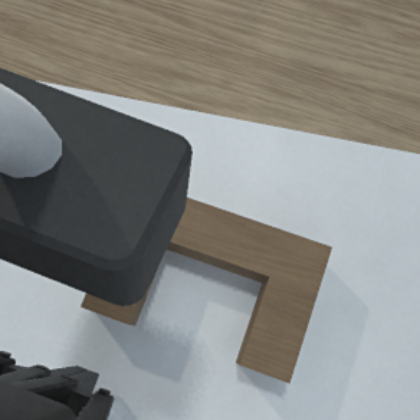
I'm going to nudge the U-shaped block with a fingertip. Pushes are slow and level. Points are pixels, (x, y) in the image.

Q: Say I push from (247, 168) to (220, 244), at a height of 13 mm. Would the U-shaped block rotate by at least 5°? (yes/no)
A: no
